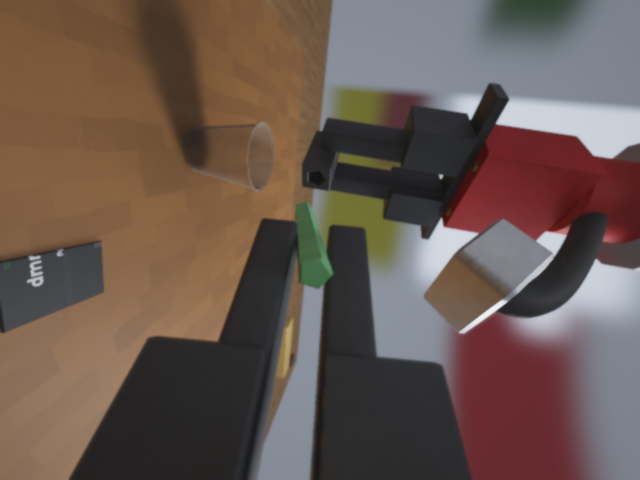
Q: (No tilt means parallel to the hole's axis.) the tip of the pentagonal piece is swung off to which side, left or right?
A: left
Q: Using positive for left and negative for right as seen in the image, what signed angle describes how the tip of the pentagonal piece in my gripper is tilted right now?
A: 7°
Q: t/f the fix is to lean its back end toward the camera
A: false
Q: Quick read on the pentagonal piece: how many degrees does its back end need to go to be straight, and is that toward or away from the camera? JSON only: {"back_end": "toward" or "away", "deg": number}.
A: {"back_end": "away", "deg": 33}
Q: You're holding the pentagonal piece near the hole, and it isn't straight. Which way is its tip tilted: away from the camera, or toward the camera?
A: away
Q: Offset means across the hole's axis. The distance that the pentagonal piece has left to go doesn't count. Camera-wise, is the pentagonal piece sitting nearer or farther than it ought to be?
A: nearer
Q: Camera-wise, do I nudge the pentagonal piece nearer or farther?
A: farther
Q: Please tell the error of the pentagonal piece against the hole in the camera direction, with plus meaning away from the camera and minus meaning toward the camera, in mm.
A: -1.4 mm
